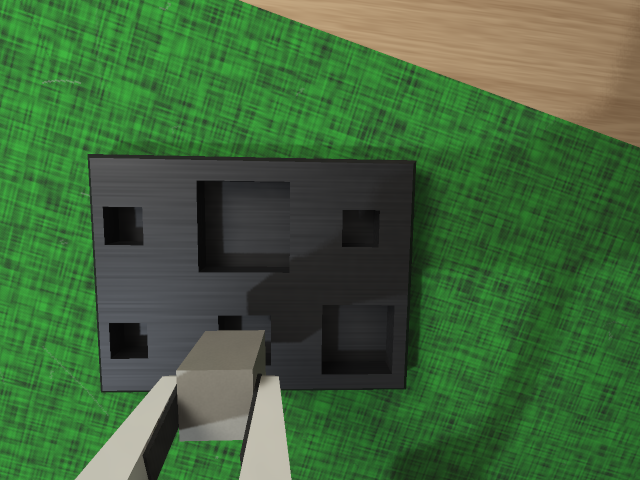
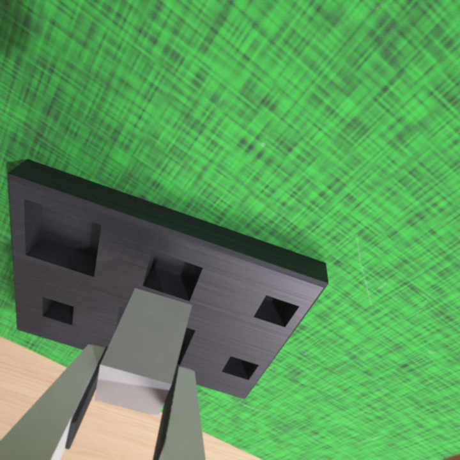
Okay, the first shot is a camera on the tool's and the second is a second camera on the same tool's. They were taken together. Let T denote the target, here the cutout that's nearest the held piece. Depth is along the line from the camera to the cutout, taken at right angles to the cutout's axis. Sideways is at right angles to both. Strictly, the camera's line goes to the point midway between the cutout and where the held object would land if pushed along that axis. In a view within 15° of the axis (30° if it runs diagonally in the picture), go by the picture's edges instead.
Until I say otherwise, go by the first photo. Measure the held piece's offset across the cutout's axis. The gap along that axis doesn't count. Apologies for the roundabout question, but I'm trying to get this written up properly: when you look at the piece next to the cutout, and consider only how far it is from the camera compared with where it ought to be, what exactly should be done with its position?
Move it farther from the camera
